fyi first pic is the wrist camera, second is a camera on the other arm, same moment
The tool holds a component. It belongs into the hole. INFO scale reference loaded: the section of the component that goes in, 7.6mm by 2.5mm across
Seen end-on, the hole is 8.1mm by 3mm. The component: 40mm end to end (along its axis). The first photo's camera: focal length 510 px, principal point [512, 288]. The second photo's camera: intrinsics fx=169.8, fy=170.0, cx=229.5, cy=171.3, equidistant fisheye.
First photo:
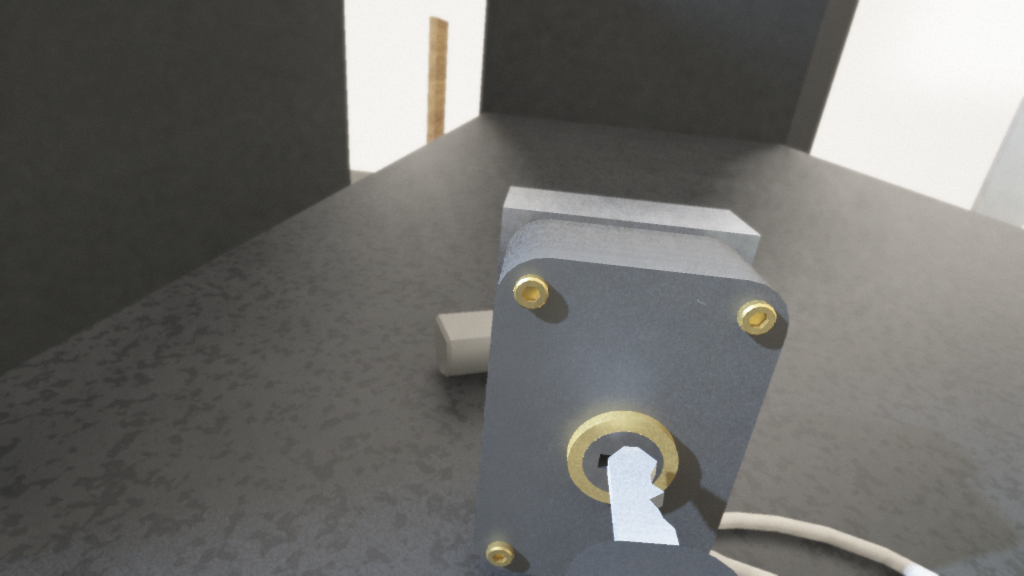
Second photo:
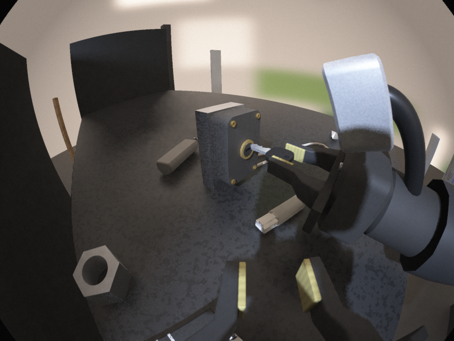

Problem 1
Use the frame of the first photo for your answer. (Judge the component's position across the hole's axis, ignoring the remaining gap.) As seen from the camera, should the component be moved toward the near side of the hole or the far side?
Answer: far

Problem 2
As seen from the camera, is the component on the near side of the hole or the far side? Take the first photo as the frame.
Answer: near

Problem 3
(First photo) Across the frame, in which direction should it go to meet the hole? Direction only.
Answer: left

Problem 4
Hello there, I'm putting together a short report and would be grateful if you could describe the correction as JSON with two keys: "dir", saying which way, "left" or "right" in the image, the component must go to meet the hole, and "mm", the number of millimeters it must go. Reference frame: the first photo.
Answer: {"dir": "left", "mm": 1.6}

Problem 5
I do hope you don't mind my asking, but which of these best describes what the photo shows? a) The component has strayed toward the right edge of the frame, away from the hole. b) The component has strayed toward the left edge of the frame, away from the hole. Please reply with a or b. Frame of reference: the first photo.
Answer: a

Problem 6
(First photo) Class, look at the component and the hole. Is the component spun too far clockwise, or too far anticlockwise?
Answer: anticlockwise

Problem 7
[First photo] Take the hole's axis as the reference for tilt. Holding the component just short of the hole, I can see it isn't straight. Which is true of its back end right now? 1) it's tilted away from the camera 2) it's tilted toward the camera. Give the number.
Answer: 2

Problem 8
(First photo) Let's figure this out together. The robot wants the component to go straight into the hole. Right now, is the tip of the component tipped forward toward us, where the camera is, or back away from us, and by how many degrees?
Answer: Back away from us, 2 degrees.

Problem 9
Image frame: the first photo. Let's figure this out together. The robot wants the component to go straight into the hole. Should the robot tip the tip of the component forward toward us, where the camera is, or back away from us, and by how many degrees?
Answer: Forward toward us, 2 degrees.
